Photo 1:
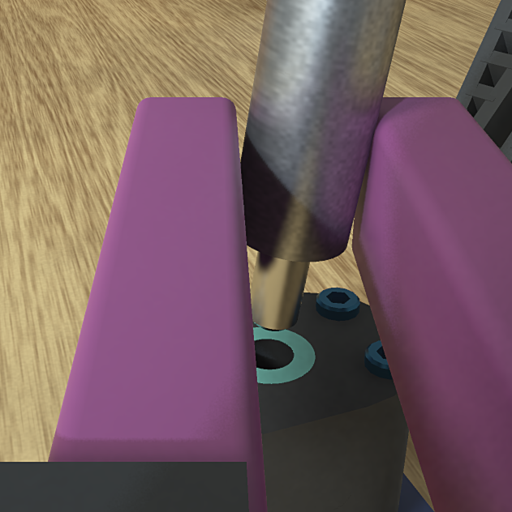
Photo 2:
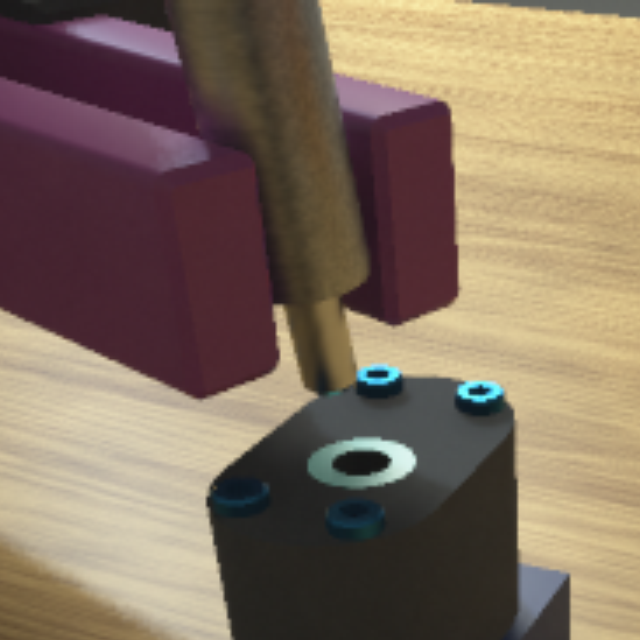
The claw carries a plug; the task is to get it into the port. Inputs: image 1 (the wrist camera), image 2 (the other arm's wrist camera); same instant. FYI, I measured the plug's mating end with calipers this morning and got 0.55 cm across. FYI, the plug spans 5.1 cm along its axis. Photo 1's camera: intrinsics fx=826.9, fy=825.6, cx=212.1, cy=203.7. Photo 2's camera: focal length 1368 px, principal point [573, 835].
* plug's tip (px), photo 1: [270, 320]
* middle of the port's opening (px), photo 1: [268, 354]
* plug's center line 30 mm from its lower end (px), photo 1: [325, 49]
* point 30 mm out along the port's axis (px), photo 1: [277, 105]
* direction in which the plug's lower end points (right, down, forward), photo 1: [-0.14, 0.89, 0.44]
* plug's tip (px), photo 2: [332, 386]
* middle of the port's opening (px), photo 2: [361, 462]
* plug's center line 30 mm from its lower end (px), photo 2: [253, 46]
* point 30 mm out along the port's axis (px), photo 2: [327, 132]
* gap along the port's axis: 7 mm
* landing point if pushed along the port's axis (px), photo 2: [339, 452]
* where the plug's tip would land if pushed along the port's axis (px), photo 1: [269, 372]

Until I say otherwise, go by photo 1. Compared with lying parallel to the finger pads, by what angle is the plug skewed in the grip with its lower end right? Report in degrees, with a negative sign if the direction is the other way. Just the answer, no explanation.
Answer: -7.8

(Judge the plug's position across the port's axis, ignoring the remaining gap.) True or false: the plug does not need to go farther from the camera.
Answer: False

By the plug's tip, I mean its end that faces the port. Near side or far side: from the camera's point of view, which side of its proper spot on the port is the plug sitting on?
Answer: Near side
